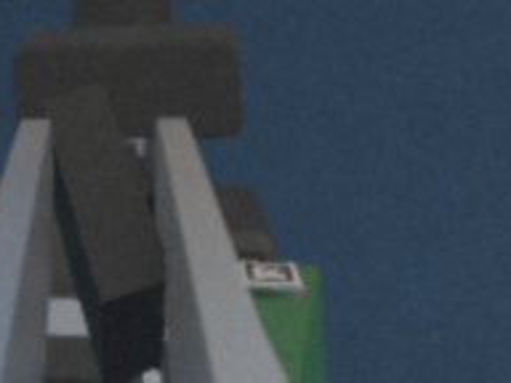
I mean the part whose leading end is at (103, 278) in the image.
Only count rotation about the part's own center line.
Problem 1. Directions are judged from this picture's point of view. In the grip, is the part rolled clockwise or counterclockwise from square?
Counterclockwise

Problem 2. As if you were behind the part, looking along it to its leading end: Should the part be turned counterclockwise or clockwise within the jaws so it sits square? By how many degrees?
Clockwise, 18°

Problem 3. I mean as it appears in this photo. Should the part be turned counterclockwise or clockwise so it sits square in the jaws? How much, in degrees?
Clockwise, 18°
